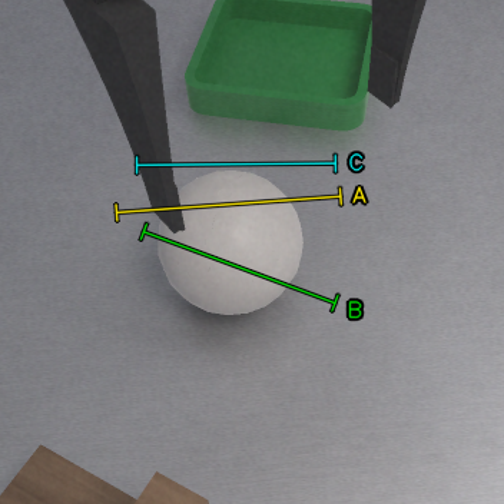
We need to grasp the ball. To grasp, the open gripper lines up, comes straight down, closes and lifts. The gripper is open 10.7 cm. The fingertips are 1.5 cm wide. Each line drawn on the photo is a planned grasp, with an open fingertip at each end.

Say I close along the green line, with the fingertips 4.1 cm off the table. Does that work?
Yes.
